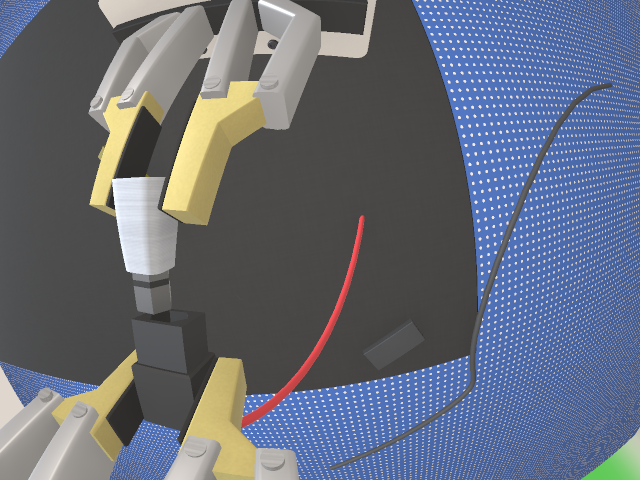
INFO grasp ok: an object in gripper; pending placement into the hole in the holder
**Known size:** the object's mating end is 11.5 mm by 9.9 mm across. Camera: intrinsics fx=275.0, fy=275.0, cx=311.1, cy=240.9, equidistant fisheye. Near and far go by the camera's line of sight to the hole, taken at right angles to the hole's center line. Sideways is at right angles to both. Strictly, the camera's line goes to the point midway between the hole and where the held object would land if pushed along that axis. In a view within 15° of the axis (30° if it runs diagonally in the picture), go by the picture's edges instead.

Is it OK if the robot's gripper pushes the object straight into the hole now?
Not yet. Swing the object's rear end 3 degrees to the right and 9 degrees further from the camera, pivoting on its leading end. Move the object 0.38 cm to the right and 0.57 cm nearer to the camera. Then slide it straight in.
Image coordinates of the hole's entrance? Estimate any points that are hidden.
(169, 316)
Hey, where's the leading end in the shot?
(155, 306)
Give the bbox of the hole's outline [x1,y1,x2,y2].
[150, 310, 187, 322]
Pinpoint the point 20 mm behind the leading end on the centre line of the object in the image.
(148, 236)
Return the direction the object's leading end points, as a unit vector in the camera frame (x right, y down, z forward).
[-0.05, 0.98, 0.17]
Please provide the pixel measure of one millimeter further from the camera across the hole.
1.0
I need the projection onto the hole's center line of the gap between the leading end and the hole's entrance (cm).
0.14
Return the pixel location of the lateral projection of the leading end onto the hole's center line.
(168, 310)
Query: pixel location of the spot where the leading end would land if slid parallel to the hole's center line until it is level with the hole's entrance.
(155, 311)
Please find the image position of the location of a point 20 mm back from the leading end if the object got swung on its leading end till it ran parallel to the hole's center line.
(152, 235)
